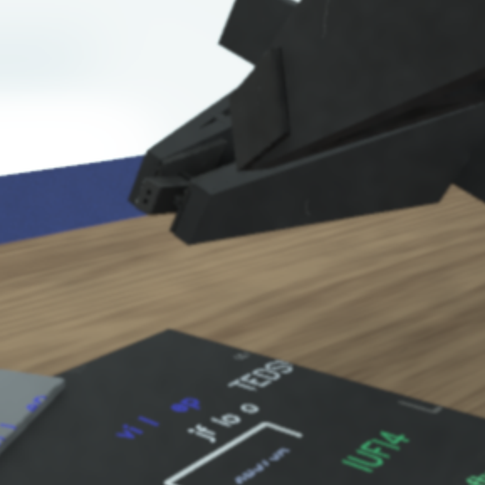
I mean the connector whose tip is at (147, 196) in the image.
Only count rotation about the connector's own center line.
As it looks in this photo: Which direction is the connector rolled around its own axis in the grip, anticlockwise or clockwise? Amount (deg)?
7.2° anticlockwise
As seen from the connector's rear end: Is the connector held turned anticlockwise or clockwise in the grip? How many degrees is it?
7.2° clockwise
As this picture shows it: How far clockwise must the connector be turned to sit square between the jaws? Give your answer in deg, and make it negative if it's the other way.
+7.2
